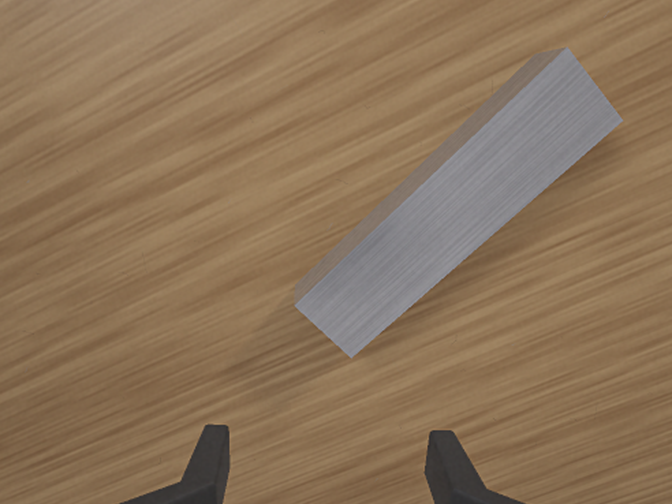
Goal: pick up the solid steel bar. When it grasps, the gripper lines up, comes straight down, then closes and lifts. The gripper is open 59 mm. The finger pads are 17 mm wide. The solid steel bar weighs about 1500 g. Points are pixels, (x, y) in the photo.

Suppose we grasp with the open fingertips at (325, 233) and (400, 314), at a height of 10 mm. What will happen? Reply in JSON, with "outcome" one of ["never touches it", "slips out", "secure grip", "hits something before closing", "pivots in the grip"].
{"outcome": "pivots in the grip"}
